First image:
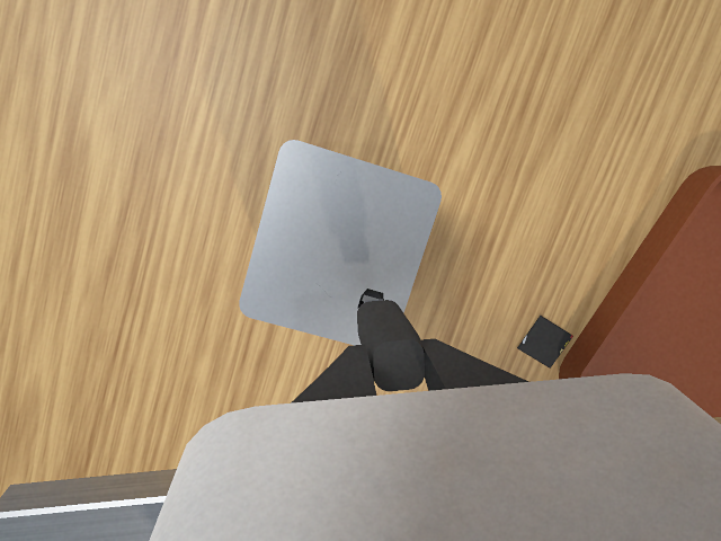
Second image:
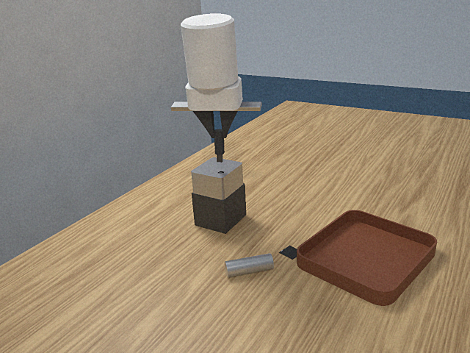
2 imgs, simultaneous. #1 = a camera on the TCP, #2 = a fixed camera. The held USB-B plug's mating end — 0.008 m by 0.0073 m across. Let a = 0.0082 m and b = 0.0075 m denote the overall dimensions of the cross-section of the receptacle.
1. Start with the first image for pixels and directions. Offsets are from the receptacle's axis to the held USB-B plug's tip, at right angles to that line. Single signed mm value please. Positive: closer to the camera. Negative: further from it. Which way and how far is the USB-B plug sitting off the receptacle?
1.5
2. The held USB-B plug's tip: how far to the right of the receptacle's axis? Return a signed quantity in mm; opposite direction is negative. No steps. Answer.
-0.5
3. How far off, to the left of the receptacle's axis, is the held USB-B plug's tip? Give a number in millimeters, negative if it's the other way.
+0.5
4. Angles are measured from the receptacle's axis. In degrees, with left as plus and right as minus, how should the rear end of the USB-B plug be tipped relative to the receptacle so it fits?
+2°
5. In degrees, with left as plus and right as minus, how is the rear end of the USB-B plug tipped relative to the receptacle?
-2°
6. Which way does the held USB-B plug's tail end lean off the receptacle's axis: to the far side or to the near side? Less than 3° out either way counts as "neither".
neither
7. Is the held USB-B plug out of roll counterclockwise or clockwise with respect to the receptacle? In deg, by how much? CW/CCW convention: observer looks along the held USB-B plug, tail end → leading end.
Counterclockwise, 20°
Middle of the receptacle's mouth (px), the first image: (372, 300)
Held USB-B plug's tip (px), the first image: (374, 311)
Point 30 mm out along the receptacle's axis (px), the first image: (382, 329)
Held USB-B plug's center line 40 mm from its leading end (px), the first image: (395, 357)
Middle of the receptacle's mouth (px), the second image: (221, 172)
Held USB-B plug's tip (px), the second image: (220, 161)
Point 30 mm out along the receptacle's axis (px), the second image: (219, 152)
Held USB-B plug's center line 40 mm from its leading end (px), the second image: (219, 134)
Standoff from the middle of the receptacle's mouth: 16.3 mm
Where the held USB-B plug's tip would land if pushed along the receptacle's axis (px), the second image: (220, 172)
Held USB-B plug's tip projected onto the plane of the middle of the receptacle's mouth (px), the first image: (369, 297)
